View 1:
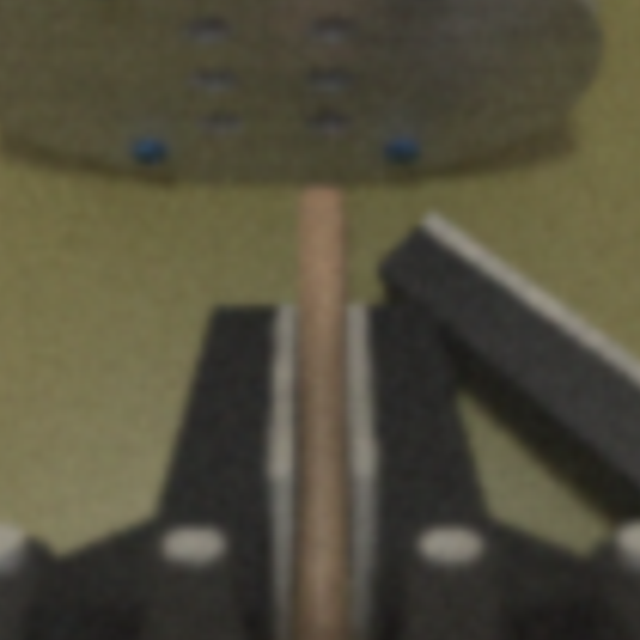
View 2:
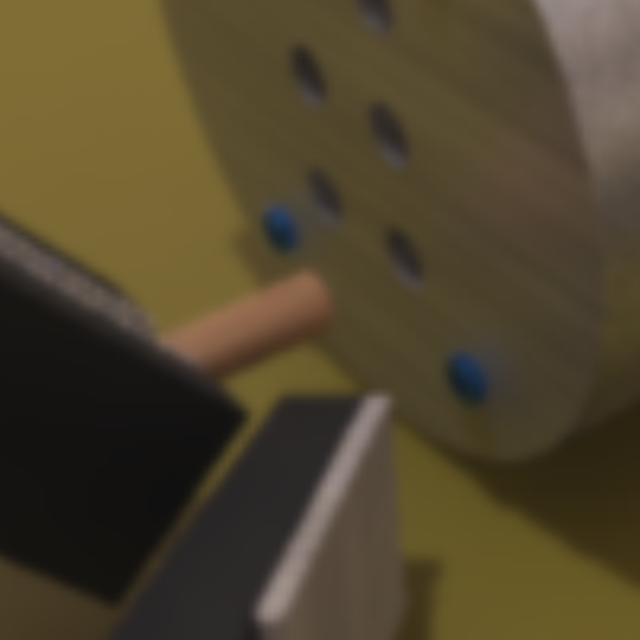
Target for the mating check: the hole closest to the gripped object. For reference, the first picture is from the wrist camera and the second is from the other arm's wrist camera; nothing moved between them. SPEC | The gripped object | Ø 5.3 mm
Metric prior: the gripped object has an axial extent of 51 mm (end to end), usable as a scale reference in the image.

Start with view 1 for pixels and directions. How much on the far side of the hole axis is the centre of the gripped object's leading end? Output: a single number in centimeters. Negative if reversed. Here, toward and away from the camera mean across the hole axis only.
0.08
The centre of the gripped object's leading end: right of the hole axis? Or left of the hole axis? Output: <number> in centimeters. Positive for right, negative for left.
-0.08
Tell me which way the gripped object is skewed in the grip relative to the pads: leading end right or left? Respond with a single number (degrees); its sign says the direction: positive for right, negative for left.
0
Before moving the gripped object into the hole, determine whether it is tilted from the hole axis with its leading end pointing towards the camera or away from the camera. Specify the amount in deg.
Away, 1 degree
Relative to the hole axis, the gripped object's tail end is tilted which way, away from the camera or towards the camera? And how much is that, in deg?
Towards, 1 degree
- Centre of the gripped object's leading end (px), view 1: x=322, y=191
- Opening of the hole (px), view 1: x=329, y=123
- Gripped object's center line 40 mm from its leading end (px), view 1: x=321, y=553
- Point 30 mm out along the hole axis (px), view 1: x=330, y=386
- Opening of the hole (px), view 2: x=404, y=258
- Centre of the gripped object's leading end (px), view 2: x=322, y=299
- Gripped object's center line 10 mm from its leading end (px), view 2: x=219, y=346
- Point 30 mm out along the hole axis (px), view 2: x=92, y=410
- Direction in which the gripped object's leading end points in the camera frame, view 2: [0.73, -0.35, 0.59]
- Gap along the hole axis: 0.78 cm
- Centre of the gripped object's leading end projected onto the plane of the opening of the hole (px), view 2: x=400, y=261
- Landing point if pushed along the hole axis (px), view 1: x=322, y=125
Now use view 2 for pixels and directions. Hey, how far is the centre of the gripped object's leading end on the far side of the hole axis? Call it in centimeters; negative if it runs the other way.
0.11
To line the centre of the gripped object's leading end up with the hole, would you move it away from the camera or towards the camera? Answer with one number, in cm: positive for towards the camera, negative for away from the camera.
0.11
